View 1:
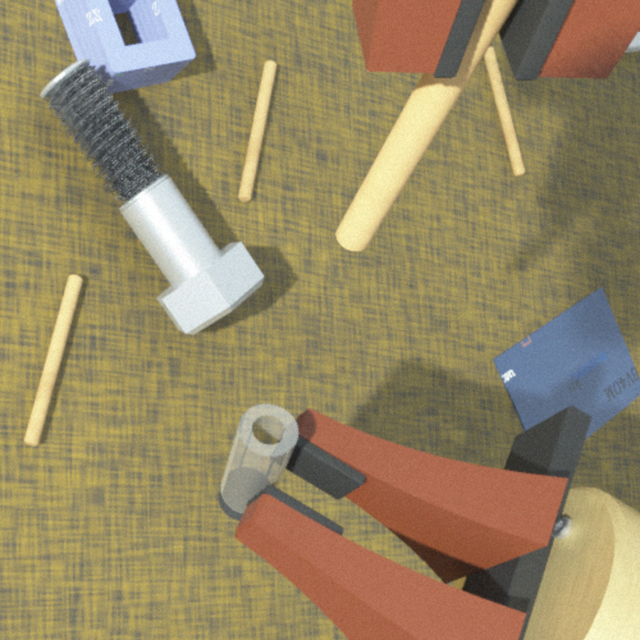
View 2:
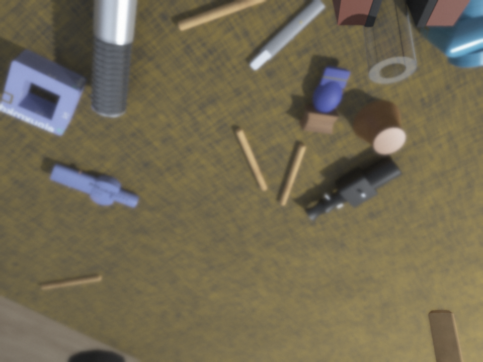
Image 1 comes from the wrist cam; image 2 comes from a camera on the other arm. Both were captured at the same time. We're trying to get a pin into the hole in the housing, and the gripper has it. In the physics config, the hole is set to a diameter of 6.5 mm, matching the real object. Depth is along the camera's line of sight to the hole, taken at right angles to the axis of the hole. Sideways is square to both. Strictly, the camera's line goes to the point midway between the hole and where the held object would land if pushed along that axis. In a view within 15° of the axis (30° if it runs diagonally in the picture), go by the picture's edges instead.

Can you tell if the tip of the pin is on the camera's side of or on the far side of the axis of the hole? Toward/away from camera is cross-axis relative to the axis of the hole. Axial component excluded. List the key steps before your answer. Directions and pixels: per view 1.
View 1: leading end at (350, 240), hole at (268, 429)
View 2: leading end at (439, 310), hole at (392, 71)
Let g be the gap along the axis, d the offset away from view 1's camera, and s the offset to the right in view 1
s ≈ 1.7 mm
In view 1 it looks 27.8 mm out along the axis: 0.51 g + 0.86 d - 0.01 s = 27.8
In view 2 it looks 48.5 mm out along the axis: 0.84 g - 0.19 d - 0.5 s = 48.5
Solving: g = 58.3 mm, d = -2.2 mm
Final answer: Camera's side
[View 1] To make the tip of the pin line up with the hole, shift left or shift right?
Left
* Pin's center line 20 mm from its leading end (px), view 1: (414, 131)
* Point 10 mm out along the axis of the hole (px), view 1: (278, 403)
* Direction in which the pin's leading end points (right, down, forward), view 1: [-0.14, 0.42, 0.90]
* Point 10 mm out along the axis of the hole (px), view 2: (397, 105)
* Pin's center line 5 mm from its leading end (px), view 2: (444, 337)
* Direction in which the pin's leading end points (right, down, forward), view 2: [0.03, -0.91, 0.42]
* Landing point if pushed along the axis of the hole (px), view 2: (401, 66)
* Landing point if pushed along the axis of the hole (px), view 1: (274, 440)
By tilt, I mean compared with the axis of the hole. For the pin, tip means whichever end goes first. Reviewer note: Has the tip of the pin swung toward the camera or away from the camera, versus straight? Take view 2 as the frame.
The tip has swung 7° away from the camera.
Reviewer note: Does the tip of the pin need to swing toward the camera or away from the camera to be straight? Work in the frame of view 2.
The tip needs to swing 7° toward the camera.
